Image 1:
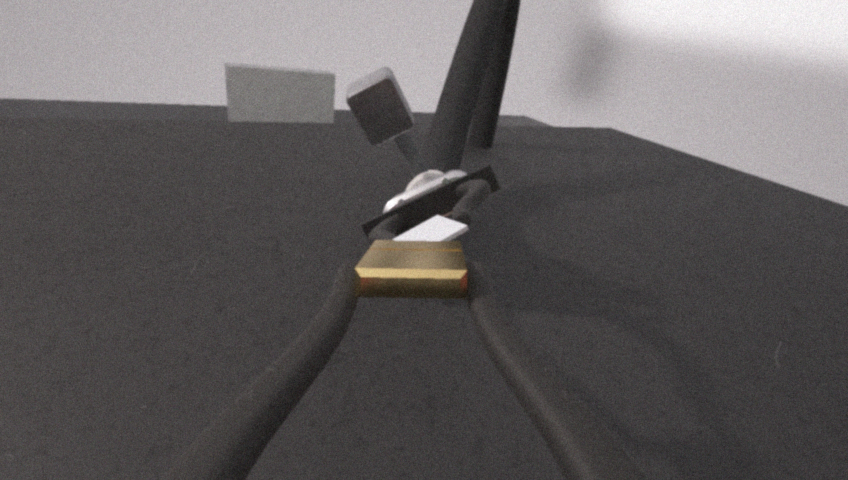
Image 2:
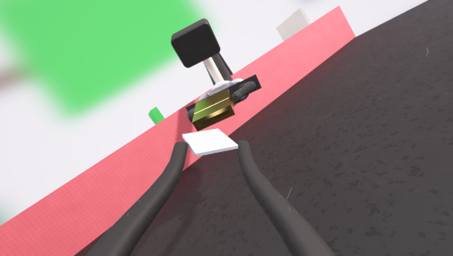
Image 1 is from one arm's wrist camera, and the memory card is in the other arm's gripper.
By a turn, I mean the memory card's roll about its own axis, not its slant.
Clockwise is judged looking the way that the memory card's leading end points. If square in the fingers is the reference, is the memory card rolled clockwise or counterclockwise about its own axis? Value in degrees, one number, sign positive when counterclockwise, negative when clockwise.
1.6
